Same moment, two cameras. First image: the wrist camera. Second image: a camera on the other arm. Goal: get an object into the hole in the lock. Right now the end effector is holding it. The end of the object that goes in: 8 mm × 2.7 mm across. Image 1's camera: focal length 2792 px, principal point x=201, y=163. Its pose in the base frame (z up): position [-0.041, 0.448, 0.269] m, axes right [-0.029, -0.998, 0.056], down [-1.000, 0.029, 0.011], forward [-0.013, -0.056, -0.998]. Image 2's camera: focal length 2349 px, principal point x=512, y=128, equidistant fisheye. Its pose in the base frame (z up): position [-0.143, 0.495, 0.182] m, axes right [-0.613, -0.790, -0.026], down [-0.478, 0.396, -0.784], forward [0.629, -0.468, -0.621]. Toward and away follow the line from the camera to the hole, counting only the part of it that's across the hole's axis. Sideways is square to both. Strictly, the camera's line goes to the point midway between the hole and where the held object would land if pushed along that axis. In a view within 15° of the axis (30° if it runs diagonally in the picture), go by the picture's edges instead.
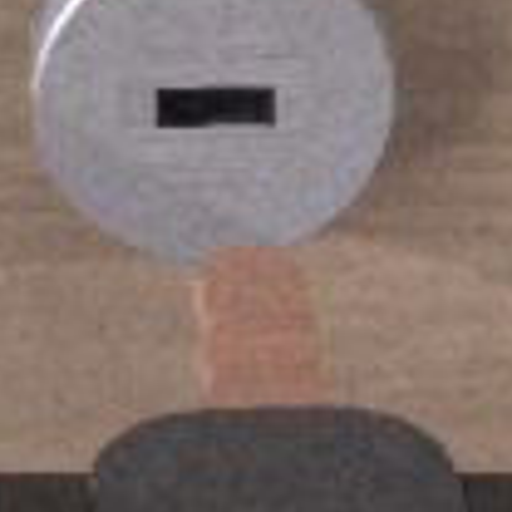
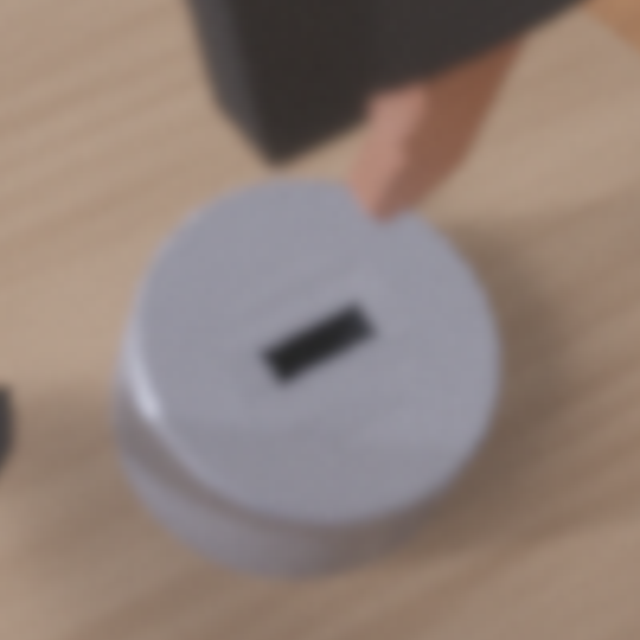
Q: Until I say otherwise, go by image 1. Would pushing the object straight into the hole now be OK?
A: Yes. It's lined up and straight, so slide it straight in.
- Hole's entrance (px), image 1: x=215, y=106
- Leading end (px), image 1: x=237, y=262
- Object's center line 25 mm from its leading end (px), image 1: x=270, y=482
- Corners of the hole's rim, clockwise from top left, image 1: x=155, y=88, x=275, y=85, x=274, y=124, x=156, y=128
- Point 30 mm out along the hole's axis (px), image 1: x=248, y=323
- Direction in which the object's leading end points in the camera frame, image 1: [-0.06, -0.47, 0.88]
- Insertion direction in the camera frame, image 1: [-0.06, -0.47, 0.88]
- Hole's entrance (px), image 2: x=319, y=343
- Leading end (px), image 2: x=386, y=200
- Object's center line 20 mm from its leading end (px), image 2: x=464, y=32
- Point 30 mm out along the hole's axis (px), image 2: x=414, y=138
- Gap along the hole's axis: 22 mm
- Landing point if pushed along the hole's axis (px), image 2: x=319, y=345
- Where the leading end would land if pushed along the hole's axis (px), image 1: x=214, y=108
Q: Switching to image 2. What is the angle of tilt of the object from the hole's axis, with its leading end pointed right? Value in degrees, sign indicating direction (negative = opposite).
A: 0.0
